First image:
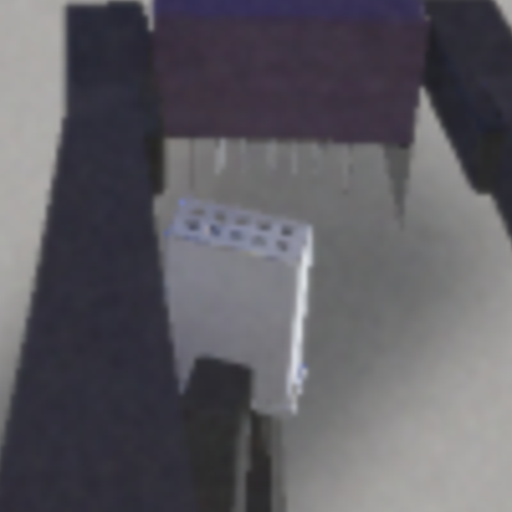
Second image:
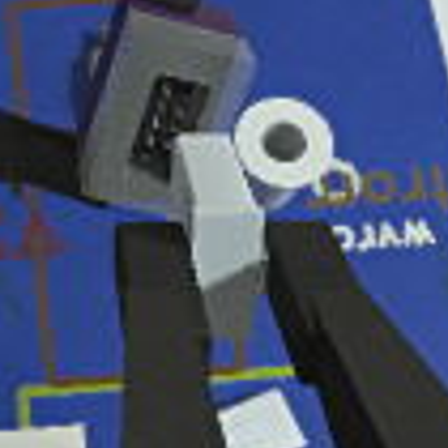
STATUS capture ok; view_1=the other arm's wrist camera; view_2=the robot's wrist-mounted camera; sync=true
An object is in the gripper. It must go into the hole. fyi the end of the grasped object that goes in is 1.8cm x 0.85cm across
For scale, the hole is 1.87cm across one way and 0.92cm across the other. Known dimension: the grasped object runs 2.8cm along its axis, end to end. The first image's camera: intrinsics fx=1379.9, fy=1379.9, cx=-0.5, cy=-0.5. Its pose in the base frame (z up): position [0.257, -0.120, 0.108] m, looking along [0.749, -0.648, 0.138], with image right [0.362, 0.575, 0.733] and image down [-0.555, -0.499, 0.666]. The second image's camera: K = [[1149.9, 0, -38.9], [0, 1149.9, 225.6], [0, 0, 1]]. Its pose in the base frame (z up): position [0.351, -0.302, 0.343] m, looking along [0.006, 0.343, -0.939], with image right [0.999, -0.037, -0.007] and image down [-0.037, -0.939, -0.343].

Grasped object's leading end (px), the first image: [239, 228]
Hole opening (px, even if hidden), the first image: [268, 173]
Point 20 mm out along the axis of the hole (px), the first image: [259, 292]
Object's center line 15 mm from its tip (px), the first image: [233, 311]
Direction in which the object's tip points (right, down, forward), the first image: [-0.04, -0.86, -0.51]
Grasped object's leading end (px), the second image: [198, 187]
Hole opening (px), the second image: [166, 131]
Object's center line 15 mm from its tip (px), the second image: [211, 233]
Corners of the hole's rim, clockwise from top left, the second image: [157, 73], [212, 87], [174, 187], [122, 174]
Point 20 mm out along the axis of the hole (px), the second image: [180, 184]
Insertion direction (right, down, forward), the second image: [0.05, -0.47, 0.88]
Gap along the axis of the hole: 13 mm
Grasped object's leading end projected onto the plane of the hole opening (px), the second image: [188, 153]
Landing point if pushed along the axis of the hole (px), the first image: [244, 149]
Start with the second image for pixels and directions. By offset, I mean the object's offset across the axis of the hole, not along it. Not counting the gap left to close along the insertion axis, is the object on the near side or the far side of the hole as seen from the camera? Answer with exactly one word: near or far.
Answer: far
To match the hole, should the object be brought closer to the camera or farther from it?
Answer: Closer
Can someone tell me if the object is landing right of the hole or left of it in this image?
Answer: It's landing right of it.
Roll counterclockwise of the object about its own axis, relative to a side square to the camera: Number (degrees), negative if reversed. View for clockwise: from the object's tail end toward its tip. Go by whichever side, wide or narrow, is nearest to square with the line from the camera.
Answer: -17
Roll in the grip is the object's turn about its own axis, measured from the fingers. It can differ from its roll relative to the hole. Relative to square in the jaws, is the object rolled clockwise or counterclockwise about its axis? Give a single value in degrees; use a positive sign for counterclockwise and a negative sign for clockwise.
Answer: 0
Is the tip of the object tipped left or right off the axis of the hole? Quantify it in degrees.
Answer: 0 degrees
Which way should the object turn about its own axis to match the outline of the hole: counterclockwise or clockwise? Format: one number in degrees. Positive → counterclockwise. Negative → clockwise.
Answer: -16
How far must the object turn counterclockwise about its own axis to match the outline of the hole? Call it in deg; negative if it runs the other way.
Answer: -16
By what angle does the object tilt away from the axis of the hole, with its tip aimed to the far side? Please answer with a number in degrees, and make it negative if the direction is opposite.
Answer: 0
